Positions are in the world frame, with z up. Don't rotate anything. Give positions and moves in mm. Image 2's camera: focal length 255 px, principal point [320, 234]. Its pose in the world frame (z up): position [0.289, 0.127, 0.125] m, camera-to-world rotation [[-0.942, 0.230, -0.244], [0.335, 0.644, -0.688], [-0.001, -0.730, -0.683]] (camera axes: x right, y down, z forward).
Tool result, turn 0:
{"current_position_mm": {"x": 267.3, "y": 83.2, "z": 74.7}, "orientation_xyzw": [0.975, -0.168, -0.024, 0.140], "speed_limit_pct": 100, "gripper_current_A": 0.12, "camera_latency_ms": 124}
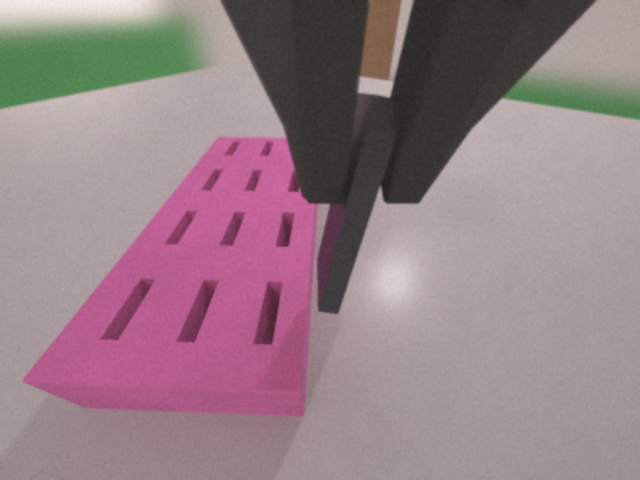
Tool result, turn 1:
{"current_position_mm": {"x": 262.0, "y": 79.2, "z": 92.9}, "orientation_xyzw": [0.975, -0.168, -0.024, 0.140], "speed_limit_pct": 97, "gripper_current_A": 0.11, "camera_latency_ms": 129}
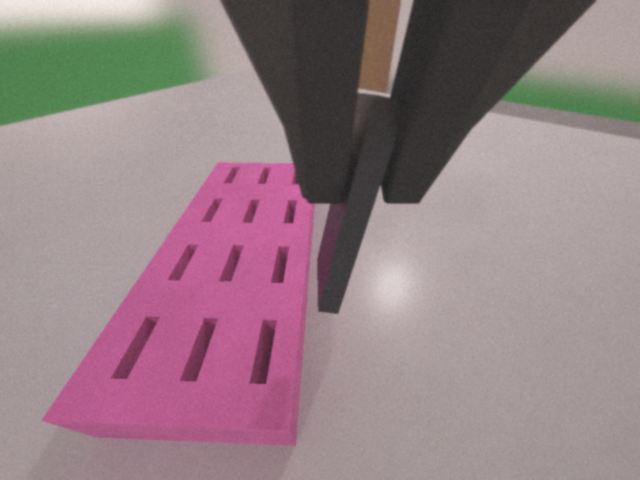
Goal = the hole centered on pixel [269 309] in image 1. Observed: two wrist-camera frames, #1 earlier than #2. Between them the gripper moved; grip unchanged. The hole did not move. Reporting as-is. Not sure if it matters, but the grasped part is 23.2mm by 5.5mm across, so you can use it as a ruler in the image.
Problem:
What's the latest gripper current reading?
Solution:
0.11 A
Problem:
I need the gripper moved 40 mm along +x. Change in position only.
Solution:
{"x": 40.0, "y": 0.0, "z": 0.0}
